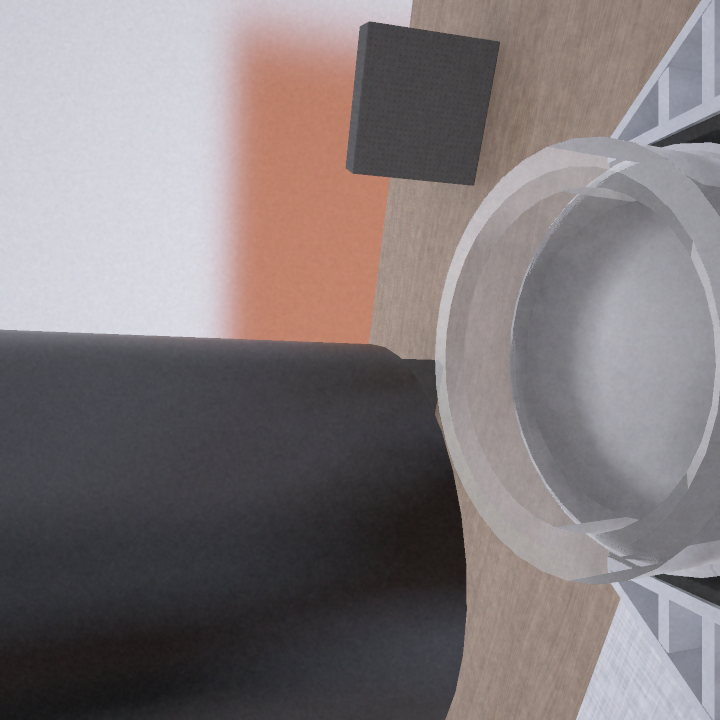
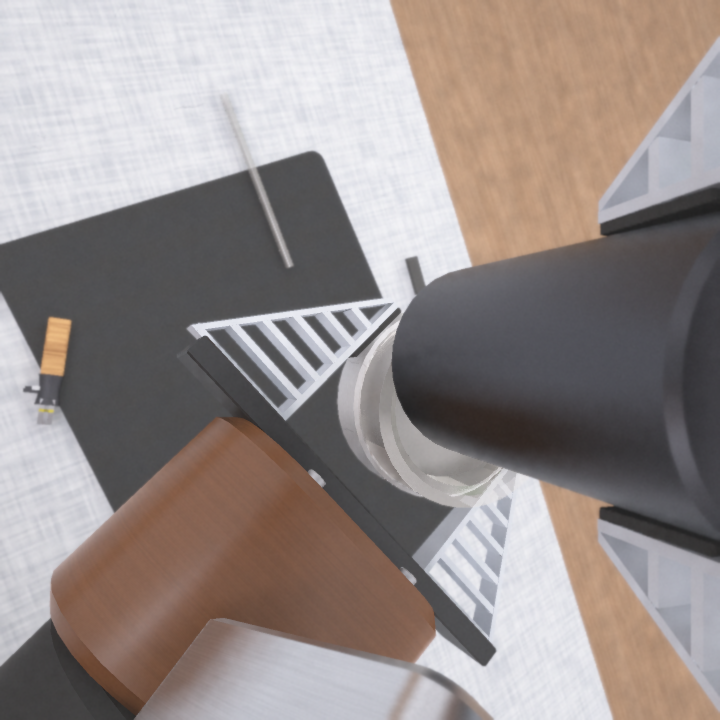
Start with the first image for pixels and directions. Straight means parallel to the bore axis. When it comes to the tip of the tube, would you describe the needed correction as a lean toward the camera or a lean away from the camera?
Away

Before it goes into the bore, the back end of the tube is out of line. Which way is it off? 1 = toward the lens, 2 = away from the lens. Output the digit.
2

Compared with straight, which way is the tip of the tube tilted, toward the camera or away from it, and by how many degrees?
Toward the camera, 2°

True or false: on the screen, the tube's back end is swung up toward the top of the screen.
True

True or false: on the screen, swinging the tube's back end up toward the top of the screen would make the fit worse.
True

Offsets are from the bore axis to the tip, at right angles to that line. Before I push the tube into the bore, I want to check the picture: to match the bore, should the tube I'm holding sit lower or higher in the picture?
higher
